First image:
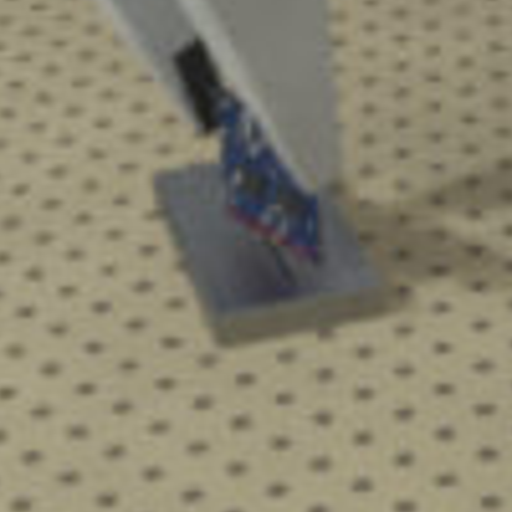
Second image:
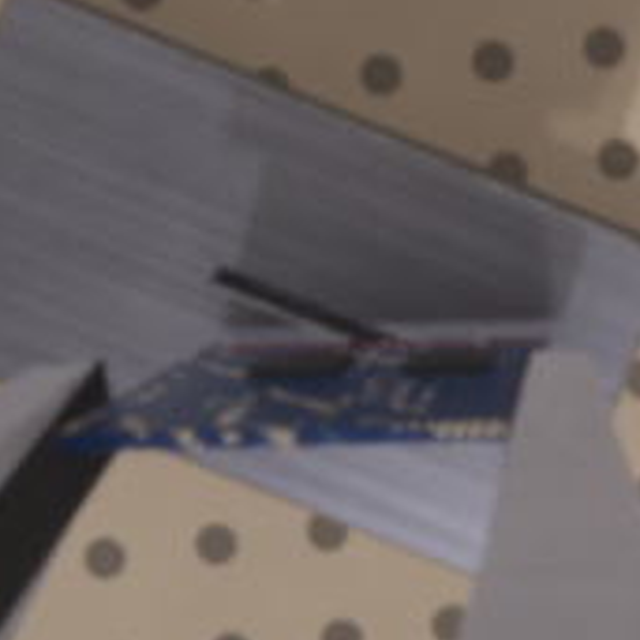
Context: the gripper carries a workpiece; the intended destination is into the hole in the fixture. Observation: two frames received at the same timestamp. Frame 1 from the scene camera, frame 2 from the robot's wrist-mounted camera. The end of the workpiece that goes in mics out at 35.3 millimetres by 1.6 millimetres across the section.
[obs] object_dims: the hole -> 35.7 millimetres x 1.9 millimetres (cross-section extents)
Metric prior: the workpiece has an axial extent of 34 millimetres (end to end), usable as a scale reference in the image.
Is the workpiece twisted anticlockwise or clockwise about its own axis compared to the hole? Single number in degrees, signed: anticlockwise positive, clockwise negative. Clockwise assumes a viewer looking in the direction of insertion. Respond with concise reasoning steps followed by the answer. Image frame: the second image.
Across its leading end, its midline runs from (379, 340) to (380, 355)
Matched to the hole, that would run from (383, 340) to (377, 355)
So it's rolled about 24° anticlockwise
So: 24
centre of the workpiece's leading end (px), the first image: (274, 239)
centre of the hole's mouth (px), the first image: (272, 247)
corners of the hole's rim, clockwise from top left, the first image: (252, 214), (260, 212), (294, 282), (286, 283)
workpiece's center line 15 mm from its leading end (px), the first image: (268, 183)
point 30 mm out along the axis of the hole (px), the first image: (262, 133)
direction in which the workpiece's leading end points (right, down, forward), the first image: [0.03, 0.88, 0.48]
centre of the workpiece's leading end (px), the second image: (380, 347)
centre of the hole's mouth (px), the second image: (374, 340)
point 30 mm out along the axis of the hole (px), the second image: (293, 412)
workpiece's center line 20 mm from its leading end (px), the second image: (330, 394)
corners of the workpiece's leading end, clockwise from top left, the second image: (207, 344), (551, 335), (551, 350), (208, 360)
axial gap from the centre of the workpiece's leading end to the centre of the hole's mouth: 2.7 mm
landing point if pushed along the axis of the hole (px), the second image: (385, 342)
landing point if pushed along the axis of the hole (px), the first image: (275, 249)
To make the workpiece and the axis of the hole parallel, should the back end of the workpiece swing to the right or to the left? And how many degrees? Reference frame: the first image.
0 degrees
